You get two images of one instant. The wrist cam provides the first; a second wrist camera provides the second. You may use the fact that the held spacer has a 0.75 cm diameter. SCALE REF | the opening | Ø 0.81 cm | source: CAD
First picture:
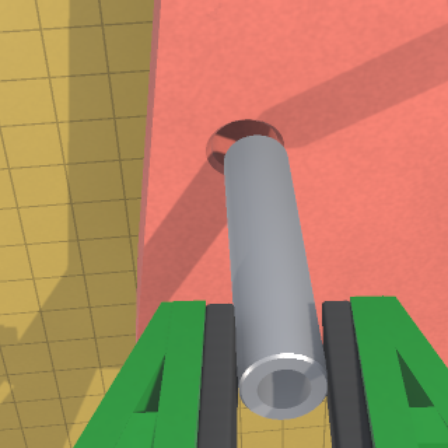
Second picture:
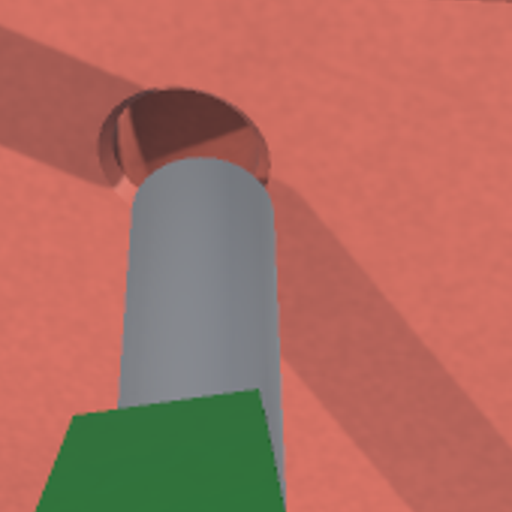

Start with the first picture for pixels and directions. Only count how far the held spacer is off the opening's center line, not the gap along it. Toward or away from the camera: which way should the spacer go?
Away from the camera

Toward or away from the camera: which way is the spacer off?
Toward the camera

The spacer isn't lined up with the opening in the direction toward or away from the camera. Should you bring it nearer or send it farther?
Farther

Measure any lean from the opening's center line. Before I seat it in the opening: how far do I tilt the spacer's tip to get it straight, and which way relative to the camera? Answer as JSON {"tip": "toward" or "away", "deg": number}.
{"tip": "toward", "deg": 8}

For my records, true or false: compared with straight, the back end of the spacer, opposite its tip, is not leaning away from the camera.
True

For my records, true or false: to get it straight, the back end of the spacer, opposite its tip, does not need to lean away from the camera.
False

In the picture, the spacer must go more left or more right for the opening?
More left

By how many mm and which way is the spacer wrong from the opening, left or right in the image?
1 mm right
